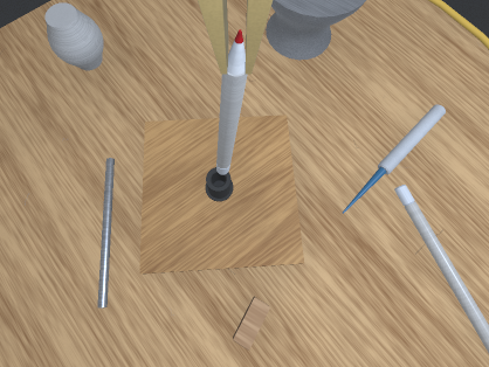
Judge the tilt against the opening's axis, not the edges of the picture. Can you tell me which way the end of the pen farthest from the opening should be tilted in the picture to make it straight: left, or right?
Left

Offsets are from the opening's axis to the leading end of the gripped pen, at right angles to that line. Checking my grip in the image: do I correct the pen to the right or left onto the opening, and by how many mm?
Left, 3.6 mm

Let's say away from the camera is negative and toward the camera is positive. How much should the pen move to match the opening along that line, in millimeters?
+6.9 mm
